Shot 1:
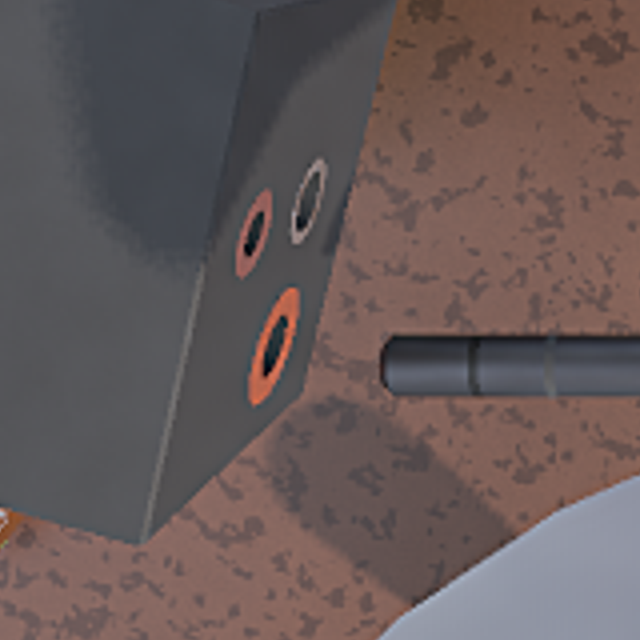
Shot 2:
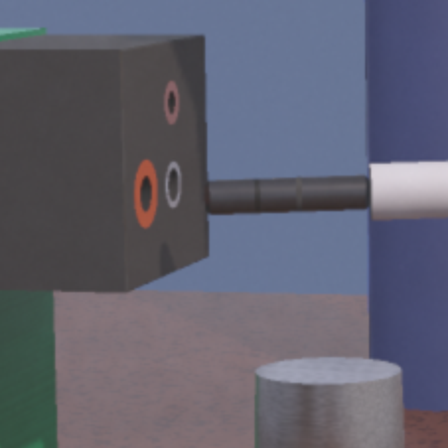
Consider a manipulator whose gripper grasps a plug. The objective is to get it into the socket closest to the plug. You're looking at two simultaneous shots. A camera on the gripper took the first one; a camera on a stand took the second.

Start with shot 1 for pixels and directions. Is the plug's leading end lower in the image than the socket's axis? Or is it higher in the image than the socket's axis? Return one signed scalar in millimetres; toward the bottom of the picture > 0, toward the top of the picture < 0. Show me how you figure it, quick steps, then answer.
Leading end at (385, 365), socket at (274, 345)
Gap along the axis ≈ 10.8 mm
Pushed straight in, it lands at (279, 333)
Its miss has a component of 12.9 px toward the top of the picture
Scale that way ≈ 10.08 px/mm
Offset = 12.9 / 10.08 = 1.3 mm
=> -1.3

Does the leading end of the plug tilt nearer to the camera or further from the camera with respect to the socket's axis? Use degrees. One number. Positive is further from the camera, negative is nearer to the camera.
+7

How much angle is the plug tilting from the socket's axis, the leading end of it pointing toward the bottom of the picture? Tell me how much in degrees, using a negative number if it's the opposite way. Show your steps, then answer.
Leading end at (385, 365)
20 mm back along its center line: (584, 365)
If it were straight, that would be at (578, 423)
The difference has a component of 56.4 px toward the top of the picture
At about 9.92 px/mm, that's 56.4 / 9.92 = 5.7 mm
Its tail end leans asin(5.7 / 20) = 17° that way, so its leading end points toward the bottom of the picture
=> +17
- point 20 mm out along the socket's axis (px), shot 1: (470, 404)
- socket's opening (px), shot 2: (145, 193)
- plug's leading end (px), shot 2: (204, 198)
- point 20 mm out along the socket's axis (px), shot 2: (251, 195)
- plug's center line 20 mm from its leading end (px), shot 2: (315, 194)
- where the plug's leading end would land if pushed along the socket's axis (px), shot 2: (148, 197)

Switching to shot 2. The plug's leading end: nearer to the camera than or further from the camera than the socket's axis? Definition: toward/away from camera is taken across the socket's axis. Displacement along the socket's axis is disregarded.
further

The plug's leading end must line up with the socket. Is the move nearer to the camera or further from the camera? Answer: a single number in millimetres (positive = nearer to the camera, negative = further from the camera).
+1.2
